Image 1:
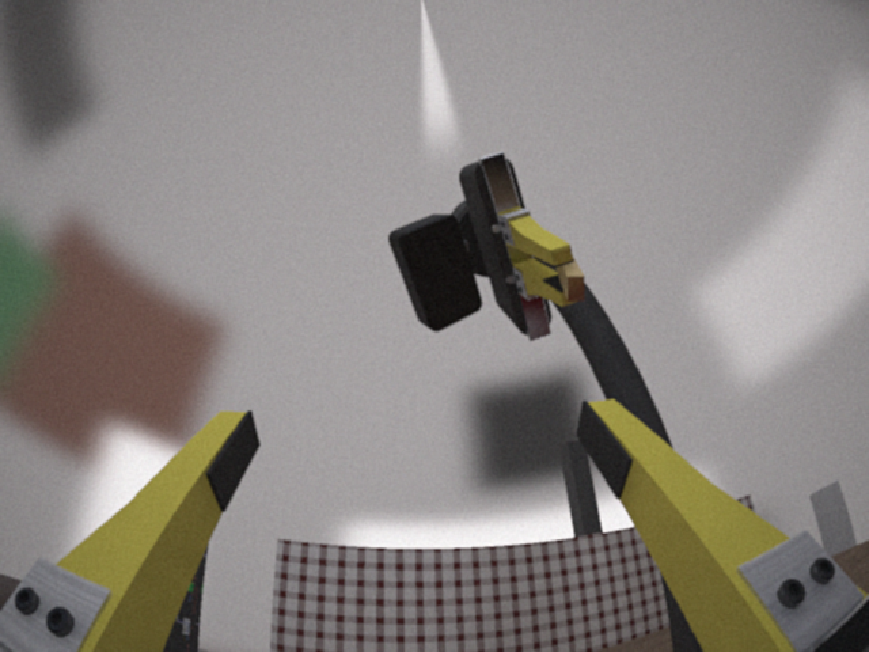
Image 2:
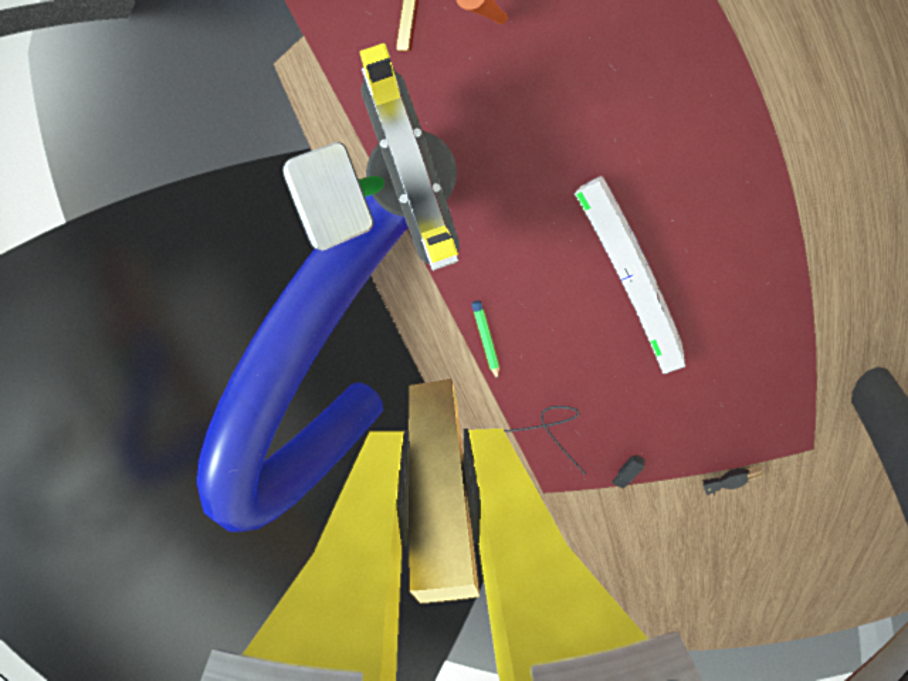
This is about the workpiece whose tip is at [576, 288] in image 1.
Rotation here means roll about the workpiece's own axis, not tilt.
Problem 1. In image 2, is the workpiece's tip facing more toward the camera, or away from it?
Away
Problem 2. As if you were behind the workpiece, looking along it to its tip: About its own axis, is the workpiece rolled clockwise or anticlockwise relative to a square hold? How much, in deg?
Anticlockwise, 10.6°
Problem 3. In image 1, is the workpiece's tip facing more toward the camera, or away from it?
Toward
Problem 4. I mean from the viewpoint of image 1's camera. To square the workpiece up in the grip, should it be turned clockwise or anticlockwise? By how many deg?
Anticlockwise, 10.6°
